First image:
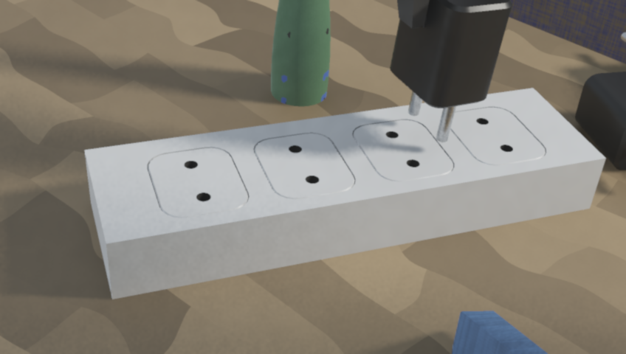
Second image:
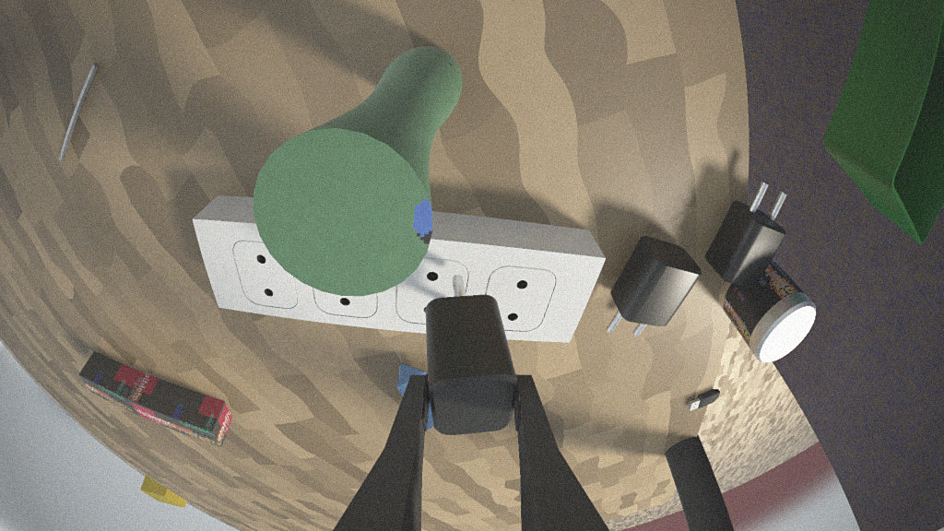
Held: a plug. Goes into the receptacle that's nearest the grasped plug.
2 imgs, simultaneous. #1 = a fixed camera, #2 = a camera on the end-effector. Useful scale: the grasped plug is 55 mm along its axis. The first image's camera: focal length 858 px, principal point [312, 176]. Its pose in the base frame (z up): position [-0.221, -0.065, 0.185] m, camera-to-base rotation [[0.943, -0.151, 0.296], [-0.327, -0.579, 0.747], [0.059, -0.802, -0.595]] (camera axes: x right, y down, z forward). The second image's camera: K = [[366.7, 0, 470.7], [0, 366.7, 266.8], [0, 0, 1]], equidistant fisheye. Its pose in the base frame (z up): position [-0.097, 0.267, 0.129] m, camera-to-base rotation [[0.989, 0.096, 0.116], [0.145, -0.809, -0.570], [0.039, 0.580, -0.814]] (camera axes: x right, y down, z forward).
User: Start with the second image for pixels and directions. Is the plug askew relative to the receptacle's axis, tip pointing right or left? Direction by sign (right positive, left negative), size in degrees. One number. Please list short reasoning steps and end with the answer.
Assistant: Tip at [457, 296]
50 mm back along its center line: [471, 396]
If it were straight, that would be at [460, 397]
The difference has a component of 11.8 px right
At about 3.15 px/mm, that's 11.8 / 3.15 = 3.7 mm
Its rear end leans asin(3.7 / 50) = 4° that way, so its tip points left
Answer: -4

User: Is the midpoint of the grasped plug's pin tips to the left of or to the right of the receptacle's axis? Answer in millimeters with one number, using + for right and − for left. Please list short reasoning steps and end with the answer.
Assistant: Tip at [457, 296], receptacle at [430, 293]
Gap along the axis ≈ 5.2 mm
Pushed straight in, it lands at [457, 288]
Its miss has a component of 27.0 px right
Scale that way ≈ 2.33 px/mm
Offset = 27.0 / 2.33 = 11.6 mm
Answer: 11.6

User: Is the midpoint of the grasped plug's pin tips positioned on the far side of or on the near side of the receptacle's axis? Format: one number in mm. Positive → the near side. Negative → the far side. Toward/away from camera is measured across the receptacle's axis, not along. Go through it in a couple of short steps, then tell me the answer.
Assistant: The second image: tip at [457, 296], receptacle at [430, 293]
The first image: tip at [427, 126], receptacle at [402, 148]
Let g be the gap along the axis, d the offset away from the second image's camera, and s the offset to the right in the second image
s ≈ 11.6 mm
In the second image it looks 0.2 mm out along the axis: 0.64 g + 0.77 d - 0.04 s = 0.2
In the first image it looks 9.4 mm out along the axis: 0.83 g - 0.47 d + 0.3 s = 9.4
Solving: g = 5.2 mm, d = -3.4 mm
Answer: 3.4

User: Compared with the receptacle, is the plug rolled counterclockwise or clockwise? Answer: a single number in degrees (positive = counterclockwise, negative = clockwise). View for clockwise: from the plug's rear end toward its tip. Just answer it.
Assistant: 8

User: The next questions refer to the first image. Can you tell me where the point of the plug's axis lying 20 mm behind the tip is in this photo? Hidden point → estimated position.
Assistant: [438, 79]

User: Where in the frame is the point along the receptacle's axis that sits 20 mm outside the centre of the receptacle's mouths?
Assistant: [409, 102]

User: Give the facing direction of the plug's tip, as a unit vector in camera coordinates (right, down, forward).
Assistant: [-0.13, 0.81, 0.57]

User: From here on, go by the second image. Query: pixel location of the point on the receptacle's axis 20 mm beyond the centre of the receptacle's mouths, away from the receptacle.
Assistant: [428, 326]

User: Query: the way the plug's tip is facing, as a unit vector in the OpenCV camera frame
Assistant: [-0.11, -0.58, 0.81]

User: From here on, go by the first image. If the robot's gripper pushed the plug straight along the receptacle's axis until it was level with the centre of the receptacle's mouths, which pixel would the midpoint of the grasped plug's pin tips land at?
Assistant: [425, 138]

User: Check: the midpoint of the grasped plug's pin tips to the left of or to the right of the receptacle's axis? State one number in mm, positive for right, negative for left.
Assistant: 7.7

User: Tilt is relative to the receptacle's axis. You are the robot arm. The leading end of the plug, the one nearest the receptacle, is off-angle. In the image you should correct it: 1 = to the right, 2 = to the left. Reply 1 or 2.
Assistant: 1

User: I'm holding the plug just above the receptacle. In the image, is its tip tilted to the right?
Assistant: No

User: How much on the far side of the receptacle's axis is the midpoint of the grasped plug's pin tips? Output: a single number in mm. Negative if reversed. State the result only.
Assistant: 9.3
